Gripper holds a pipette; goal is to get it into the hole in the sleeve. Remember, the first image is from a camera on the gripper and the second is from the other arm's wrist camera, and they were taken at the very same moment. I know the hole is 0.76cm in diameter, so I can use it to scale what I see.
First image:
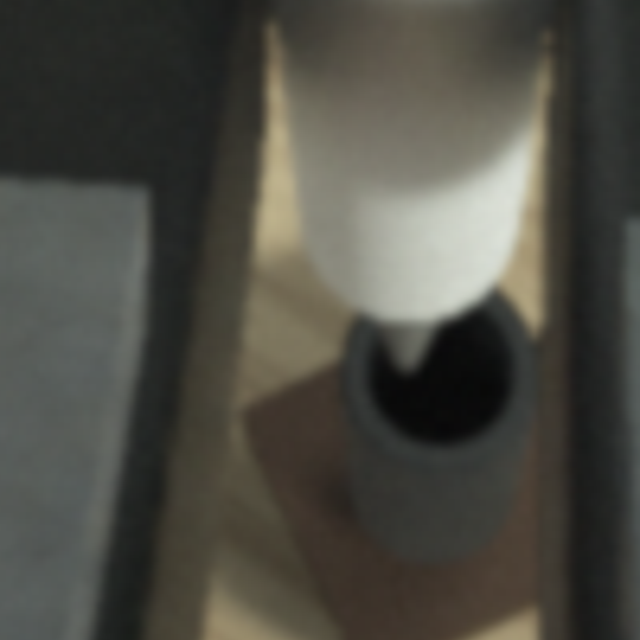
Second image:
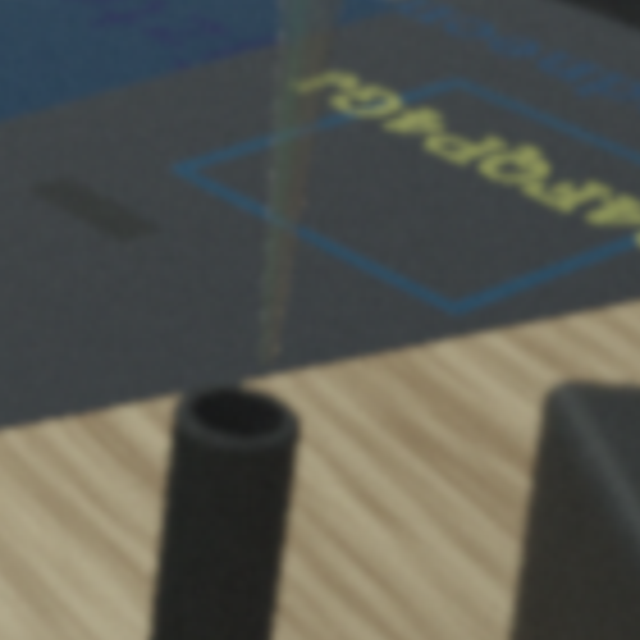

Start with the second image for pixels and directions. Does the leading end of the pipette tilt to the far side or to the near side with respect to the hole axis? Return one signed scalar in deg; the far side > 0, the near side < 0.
0
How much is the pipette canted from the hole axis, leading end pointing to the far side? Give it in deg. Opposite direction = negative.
0
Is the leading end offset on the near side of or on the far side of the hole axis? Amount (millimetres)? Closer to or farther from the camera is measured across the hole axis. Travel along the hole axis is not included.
0.6 mm to the near side
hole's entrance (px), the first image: [440, 370]
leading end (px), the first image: [405, 357]
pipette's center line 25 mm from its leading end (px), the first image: [407, 281]
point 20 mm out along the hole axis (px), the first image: [444, 314]
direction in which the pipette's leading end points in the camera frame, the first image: [0.03, 0.34, 0.94]
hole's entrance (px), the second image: [237, 413]
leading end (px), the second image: [265, 362]
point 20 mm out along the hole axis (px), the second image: [265, 181]
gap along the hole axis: 5.1 mm
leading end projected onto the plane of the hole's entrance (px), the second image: [258, 419]
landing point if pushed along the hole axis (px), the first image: [405, 370]
